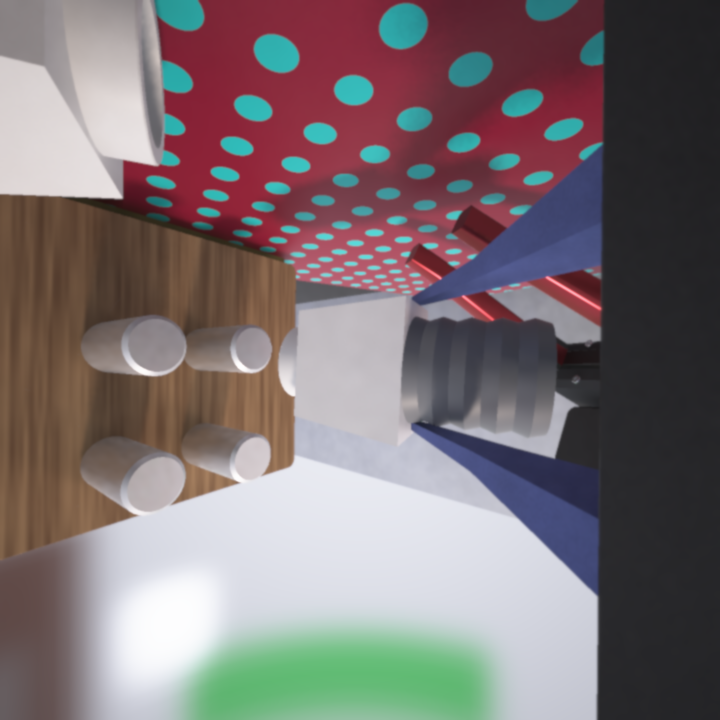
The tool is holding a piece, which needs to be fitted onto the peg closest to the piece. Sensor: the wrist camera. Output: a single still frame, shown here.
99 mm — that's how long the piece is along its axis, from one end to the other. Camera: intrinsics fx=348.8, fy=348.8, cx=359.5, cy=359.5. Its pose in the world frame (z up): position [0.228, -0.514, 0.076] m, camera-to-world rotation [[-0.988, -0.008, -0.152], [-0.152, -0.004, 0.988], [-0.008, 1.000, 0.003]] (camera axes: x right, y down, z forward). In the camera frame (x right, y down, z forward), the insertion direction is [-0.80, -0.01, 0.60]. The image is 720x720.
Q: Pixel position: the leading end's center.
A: (297, 361)
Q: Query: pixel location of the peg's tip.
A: (254, 348)
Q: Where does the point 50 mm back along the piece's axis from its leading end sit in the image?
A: (407, 369)
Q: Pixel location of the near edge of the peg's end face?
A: (235, 348)
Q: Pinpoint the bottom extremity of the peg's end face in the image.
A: (254, 369)
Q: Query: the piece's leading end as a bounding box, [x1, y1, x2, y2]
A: [277, 327, 314, 395]
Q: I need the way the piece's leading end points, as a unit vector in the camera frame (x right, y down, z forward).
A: [-0.93, -0.06, 0.36]
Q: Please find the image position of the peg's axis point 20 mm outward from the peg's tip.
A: (281, 348)
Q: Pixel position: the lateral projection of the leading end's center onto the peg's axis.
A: (291, 348)
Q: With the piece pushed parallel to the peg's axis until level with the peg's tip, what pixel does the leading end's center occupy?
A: (260, 361)
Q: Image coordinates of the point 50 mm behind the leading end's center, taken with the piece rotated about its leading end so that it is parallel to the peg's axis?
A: (393, 363)
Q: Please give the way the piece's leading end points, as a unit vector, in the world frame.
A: [0.86, 0.50, -0.05]
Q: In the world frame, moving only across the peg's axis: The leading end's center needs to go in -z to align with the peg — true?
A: yes
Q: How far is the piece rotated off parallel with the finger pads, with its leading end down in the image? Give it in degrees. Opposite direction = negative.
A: -3
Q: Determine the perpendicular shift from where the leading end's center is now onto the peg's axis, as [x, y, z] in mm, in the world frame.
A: [2.7, -2.7, -5.9]
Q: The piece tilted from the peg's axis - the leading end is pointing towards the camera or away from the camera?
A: towards
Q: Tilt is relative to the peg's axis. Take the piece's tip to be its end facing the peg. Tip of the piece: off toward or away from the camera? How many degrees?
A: Toward, 15°
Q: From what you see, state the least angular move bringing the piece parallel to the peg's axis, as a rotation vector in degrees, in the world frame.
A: [2, -2, 15]
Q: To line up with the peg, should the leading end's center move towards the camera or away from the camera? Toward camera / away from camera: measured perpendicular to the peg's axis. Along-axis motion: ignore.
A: towards
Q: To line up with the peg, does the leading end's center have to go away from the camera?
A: no
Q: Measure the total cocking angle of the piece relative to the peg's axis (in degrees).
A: 16°
